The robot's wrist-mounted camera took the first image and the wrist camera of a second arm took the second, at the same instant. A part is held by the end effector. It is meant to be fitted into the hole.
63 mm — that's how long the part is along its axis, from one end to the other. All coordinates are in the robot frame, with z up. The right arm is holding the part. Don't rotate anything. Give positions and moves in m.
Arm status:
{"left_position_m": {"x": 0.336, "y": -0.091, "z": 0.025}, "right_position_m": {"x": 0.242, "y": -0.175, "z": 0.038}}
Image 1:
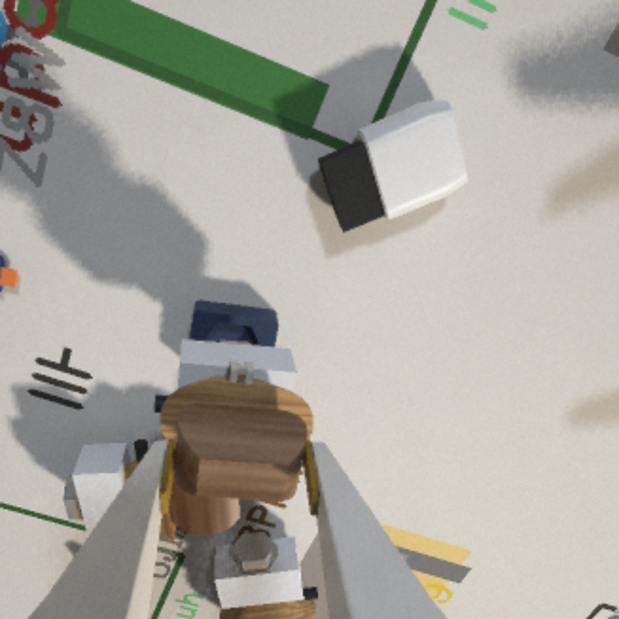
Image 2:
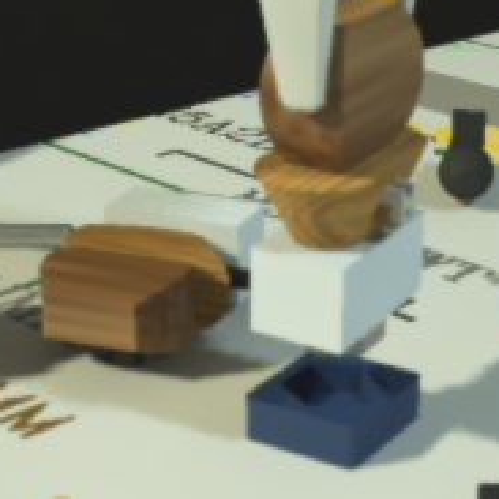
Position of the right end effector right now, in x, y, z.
{"x": 0.242, "y": -0.175, "z": 0.038}

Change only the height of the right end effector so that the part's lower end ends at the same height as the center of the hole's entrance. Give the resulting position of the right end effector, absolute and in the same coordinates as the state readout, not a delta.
{"x": 0.242, "y": -0.175, "z": 0.028}
